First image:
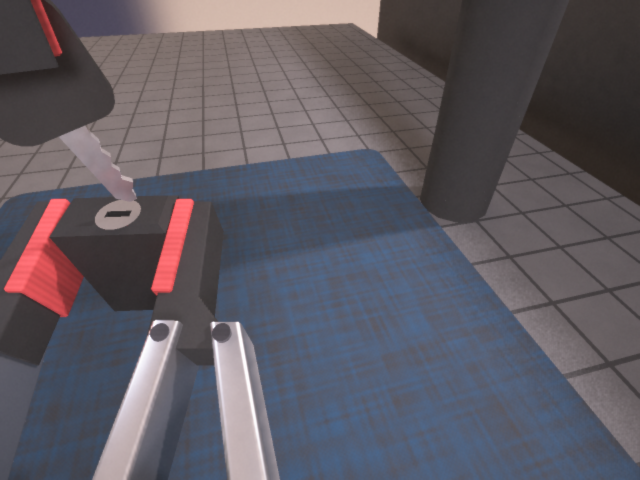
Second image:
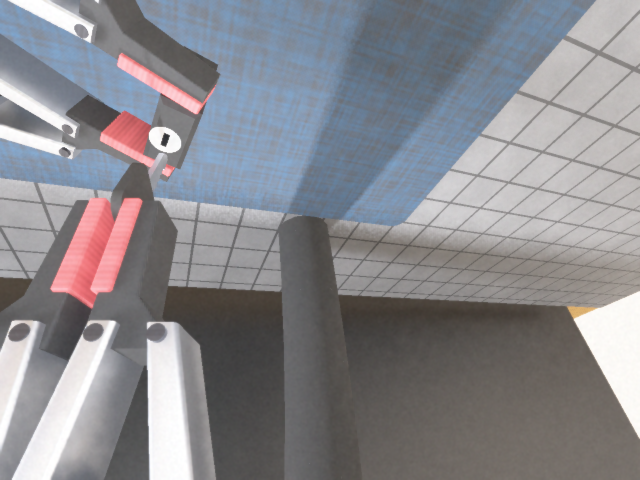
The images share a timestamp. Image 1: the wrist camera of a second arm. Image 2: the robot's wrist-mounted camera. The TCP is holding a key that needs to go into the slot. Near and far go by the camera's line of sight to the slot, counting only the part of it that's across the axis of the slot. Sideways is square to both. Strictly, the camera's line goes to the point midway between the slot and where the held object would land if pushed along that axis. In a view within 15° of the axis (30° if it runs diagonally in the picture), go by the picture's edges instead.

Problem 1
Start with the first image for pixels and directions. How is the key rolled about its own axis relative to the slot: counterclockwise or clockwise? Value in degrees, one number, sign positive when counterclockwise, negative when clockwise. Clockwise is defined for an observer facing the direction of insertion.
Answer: +24
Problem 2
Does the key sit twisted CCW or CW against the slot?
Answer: It sits twisted 24° CCW.
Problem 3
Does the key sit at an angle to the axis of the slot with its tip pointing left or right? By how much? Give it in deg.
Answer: right, 10°
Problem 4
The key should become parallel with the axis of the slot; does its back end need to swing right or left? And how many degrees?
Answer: right, 10°
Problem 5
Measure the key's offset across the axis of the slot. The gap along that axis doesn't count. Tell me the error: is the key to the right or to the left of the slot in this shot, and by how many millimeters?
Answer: To the right, 5.7 millimeters
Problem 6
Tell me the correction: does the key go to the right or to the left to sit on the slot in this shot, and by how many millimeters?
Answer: To the left, 5.7 millimeters
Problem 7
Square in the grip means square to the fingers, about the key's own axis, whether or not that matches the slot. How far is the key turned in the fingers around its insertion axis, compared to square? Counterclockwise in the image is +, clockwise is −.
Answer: -7°
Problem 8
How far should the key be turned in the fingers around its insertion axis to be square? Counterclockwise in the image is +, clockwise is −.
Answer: 7°
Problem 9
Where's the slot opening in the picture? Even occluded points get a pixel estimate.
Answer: [118, 214]
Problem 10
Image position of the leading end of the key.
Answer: [133, 198]
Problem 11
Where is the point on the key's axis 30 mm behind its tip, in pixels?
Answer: [54, 107]
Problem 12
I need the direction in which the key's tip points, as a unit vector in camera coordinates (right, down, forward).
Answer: [0.18, 0.60, 0.78]
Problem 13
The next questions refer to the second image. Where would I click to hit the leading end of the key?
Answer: [164, 157]
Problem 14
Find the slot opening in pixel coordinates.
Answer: [165, 140]
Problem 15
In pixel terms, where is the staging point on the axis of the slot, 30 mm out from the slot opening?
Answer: [145, 189]
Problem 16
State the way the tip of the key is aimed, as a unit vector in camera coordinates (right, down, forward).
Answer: [-0.07, -0.66, 0.75]
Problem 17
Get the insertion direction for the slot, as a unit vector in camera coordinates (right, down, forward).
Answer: [-0.03, -0.79, 0.62]
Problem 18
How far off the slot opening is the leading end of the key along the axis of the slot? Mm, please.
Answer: 4.1 mm
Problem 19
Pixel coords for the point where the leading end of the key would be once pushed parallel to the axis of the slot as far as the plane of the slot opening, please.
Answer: [167, 151]
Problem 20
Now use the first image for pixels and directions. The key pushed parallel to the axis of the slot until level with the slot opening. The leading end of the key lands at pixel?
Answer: [138, 208]
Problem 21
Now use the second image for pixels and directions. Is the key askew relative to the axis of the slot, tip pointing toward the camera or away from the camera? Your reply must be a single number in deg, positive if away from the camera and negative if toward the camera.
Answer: +10
